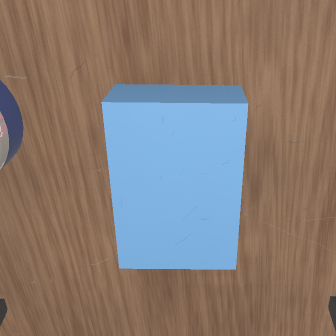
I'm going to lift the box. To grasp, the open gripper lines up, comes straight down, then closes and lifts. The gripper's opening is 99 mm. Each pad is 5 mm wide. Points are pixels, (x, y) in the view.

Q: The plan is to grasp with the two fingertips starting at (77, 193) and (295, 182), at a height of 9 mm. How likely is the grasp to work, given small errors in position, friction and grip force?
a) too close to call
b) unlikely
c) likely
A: c
